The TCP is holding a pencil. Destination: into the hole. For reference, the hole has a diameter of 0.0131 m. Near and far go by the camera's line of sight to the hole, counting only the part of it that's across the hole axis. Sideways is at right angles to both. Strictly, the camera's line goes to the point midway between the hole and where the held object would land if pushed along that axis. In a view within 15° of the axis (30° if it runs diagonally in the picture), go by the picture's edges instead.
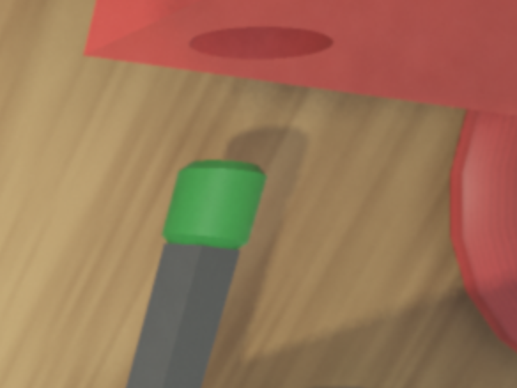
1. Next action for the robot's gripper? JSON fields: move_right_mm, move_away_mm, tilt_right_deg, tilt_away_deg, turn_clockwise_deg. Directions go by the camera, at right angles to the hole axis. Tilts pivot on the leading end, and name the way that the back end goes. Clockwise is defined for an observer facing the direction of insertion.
{"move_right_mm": 0.0, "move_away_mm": 0.0, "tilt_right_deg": 0, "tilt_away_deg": 0, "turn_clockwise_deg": 0}

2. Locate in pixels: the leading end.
(224, 164)

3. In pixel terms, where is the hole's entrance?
(258, 43)

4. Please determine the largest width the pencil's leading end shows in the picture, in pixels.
68

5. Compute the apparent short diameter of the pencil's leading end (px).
9

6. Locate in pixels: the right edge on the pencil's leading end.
(259, 166)

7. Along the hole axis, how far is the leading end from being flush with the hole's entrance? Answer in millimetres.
12.2 mm

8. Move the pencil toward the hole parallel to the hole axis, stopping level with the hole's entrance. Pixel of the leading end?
(258, 43)

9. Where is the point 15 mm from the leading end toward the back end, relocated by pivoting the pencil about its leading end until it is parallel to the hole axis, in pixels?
(185, 302)
